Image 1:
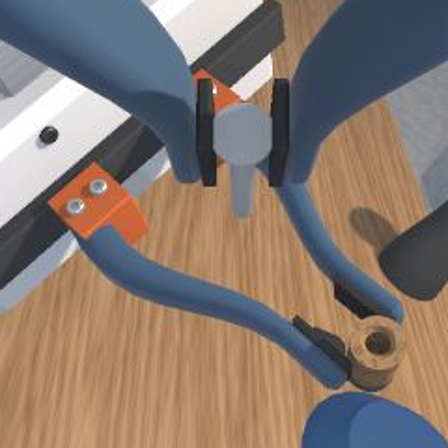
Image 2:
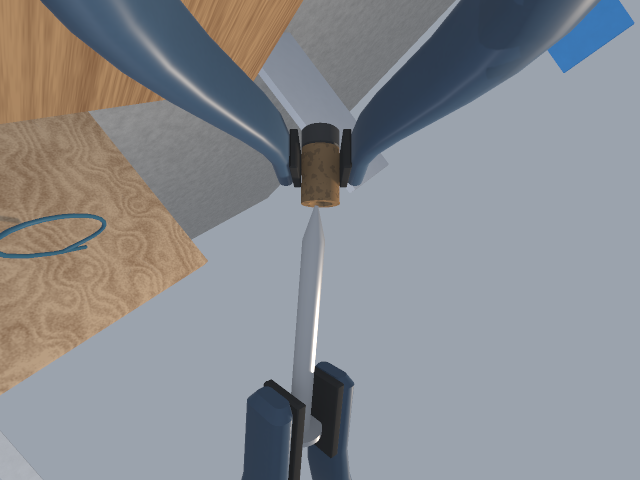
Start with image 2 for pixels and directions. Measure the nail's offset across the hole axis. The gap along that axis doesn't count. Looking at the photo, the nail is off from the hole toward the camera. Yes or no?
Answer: Yes

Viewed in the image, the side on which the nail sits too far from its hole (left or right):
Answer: Left

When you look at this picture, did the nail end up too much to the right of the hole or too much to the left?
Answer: left

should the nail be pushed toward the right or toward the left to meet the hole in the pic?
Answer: toward the right

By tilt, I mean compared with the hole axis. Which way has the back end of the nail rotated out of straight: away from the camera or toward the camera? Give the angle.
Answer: Away from the camera, 14°

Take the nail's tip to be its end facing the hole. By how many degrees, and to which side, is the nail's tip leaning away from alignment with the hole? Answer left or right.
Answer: 5 degrees, right

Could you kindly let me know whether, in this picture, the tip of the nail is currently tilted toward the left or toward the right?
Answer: The tip is tilted toward the right.
